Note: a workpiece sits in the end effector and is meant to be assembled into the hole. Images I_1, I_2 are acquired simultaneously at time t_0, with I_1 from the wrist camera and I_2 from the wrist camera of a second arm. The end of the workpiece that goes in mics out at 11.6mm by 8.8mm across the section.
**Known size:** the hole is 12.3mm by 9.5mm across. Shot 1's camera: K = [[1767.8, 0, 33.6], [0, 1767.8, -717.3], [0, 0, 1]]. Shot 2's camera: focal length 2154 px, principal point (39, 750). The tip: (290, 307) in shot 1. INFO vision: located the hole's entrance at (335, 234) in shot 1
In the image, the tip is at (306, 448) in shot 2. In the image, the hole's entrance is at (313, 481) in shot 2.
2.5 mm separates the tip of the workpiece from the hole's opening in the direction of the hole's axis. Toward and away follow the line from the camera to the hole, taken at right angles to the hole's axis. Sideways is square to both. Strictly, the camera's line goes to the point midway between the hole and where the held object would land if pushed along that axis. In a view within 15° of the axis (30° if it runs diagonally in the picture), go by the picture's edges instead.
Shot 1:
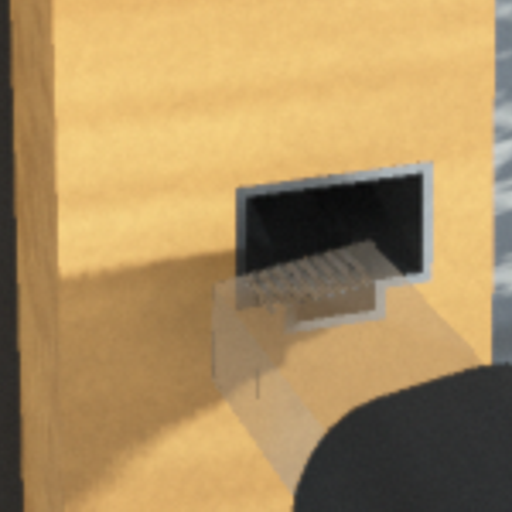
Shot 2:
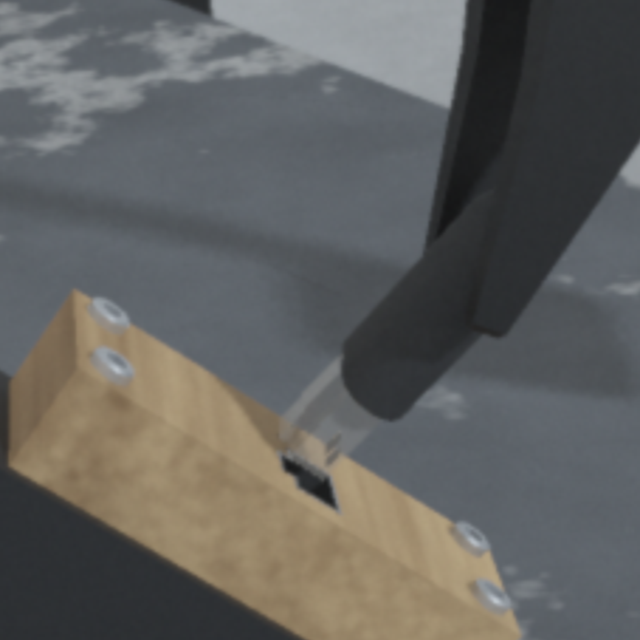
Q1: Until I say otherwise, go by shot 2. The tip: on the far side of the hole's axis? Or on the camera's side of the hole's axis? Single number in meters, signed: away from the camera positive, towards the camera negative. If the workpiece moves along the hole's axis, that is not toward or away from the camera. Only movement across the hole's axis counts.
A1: 0.0027

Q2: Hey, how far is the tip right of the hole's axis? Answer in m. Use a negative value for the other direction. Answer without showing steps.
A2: -0.0040

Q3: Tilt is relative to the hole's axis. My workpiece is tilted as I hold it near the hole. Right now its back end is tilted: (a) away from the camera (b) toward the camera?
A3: b

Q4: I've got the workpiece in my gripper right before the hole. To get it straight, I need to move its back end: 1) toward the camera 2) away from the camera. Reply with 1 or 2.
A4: 2
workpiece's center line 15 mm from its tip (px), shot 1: (423, 470)
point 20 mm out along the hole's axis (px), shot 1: (458, 466)
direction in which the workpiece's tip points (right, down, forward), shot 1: [-0.37, -0.08, 0.93]
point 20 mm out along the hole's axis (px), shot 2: (395, 377)
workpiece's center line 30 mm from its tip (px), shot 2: (437, 310)
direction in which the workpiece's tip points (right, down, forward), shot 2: [-0.55, 0.57, 0.61]
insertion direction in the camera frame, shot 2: [-0.54, 0.70, 0.46]
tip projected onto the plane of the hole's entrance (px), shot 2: (296, 461)
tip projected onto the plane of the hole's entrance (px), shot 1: (278, 281)
